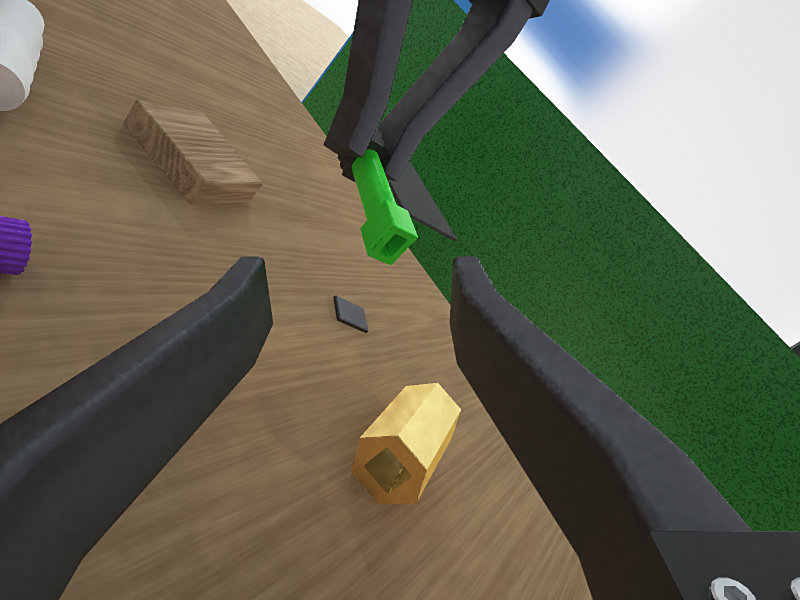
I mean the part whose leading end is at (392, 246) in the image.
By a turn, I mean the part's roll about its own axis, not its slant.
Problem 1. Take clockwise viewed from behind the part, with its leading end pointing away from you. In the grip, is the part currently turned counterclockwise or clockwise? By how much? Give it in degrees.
4 degrees clockwise
